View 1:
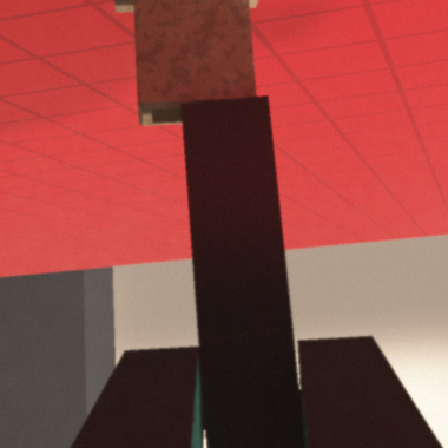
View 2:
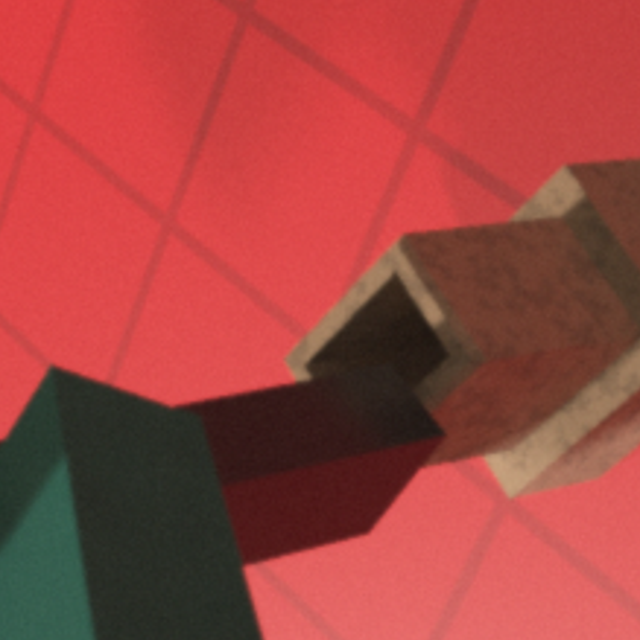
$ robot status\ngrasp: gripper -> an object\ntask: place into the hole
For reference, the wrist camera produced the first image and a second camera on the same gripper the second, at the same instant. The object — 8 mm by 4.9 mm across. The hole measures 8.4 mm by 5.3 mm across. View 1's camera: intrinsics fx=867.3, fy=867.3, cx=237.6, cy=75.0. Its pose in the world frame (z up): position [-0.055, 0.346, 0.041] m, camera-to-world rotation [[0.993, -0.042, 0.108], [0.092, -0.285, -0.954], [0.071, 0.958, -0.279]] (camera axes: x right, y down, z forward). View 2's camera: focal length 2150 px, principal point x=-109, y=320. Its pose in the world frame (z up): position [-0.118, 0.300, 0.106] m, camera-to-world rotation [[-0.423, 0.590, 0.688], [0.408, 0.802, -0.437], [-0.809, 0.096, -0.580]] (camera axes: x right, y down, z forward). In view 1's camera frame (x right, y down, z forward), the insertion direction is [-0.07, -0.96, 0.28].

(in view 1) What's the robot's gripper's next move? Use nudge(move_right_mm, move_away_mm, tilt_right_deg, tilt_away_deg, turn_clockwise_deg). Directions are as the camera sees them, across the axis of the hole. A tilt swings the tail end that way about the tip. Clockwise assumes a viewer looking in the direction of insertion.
nudge(-2.9, 3.6, -1, 1, 7)
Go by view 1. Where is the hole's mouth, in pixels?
x=195, y=114
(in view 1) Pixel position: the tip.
x=225, y=106
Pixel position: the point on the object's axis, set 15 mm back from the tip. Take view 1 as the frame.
x=240, y=270
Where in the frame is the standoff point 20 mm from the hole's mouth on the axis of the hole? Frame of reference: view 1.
x=208, y=329
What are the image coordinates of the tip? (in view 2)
x=379, y=450
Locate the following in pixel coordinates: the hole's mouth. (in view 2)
x=374, y=360
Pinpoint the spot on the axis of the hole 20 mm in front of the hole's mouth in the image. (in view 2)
x=80, y=406
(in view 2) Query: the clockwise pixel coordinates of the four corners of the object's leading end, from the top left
x=389, y=363, x=447, y=435, x=368, y=534, x=314, y=464
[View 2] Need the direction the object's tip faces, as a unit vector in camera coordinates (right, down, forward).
[0.81, -0.12, 0.57]
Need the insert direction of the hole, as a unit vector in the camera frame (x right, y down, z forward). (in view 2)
[0.81, -0.10, 0.58]
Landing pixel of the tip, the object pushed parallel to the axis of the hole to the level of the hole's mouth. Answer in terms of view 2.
x=382, y=449
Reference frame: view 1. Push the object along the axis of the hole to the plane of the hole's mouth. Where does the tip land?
x=225, y=103
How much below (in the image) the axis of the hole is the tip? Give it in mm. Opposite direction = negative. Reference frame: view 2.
+4.6
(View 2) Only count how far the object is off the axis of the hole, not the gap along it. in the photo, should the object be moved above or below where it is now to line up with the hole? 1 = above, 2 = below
1
